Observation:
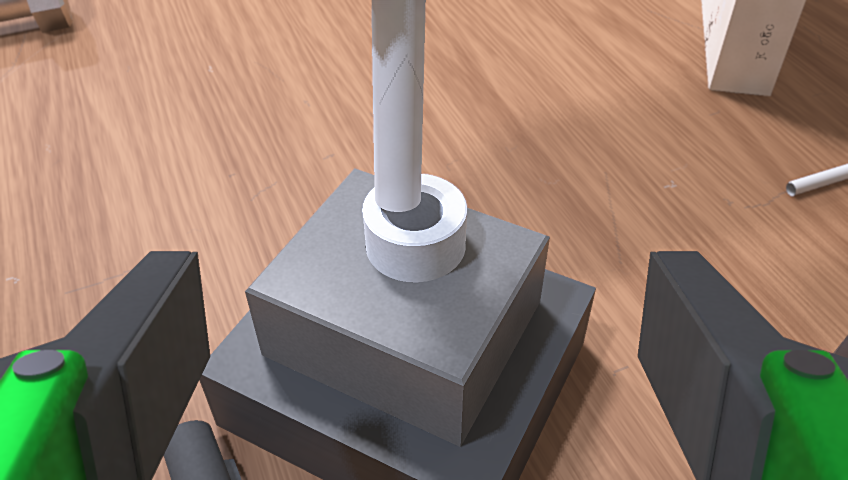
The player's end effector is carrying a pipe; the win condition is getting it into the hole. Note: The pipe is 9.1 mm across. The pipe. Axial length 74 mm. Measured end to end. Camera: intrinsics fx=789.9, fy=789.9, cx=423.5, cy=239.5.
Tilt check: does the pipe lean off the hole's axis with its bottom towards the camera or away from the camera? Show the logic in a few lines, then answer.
Bottom at [397, 198]
30 mm back along its center line: [398, 56]
If it were straight, that would be at [391, 70]
The difference has a component of 15.5 px away from the camera
At about 3.25 px/mm, that's 15.5 / 3.25 = 4.8 mm
Its top leans asin(4.8 / 30) = 9° that way, so its bottom points towards the camera
=> towards

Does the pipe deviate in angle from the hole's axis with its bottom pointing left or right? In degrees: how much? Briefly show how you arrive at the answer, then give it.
Bottom at [397, 198]
30 mm back along its center line: [398, 56]
If it were straight, that would be at [391, 70]
The difference has a component of 6.7 px right
At about 5.78 px/mm, that's 6.7 / 5.78 = 1.2 mm
Its top leans asin(1.2 / 30) = 2° that way, so its bottom points left
=> left, 2°

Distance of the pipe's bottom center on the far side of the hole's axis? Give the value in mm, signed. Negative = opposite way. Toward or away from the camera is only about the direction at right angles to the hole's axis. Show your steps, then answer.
Bottom at [397, 198], hole at [414, 206]
Gap along the axis ≈ 0.9 mm
Pushed straight in, it lands at [397, 202]
Its miss has a component of 5.3 px away from the camera
Scale that way ≈ 3.47 px/mm
Offset = 5.3 / 3.47 = 1.5 mm
=> 1.5

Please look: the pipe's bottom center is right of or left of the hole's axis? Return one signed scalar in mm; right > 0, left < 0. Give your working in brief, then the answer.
Bottom at [397, 198], hole at [414, 206]
Gap along the axis ≈ 0.9 mm
Pushed straight in, it lands at [397, 202]
Its miss has a component of 16.6 px left
Scale that way ≈ 5.04 px/mm
Offset = 16.6 / 5.04 = 3.3 mm
=> -3.3

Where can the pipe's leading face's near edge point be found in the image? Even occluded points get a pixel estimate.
[398, 211]

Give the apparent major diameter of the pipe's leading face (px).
46 px

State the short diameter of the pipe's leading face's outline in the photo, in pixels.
26 px

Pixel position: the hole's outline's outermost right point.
[443, 205]

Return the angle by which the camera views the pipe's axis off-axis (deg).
56°
